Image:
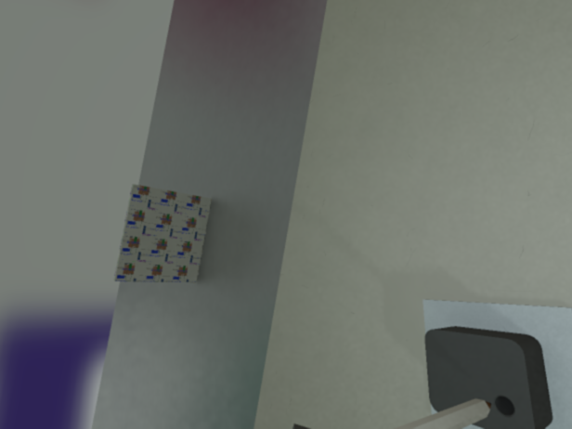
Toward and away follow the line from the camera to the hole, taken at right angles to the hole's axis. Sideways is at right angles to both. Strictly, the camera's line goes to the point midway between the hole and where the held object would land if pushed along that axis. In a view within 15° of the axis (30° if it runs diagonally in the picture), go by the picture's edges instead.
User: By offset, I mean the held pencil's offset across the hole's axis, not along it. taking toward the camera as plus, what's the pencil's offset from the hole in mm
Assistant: -1.6 mm
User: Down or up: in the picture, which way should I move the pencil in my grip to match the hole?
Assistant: down
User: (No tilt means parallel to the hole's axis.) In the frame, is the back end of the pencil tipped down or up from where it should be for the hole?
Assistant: up
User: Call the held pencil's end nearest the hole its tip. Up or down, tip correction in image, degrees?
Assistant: Up 2°
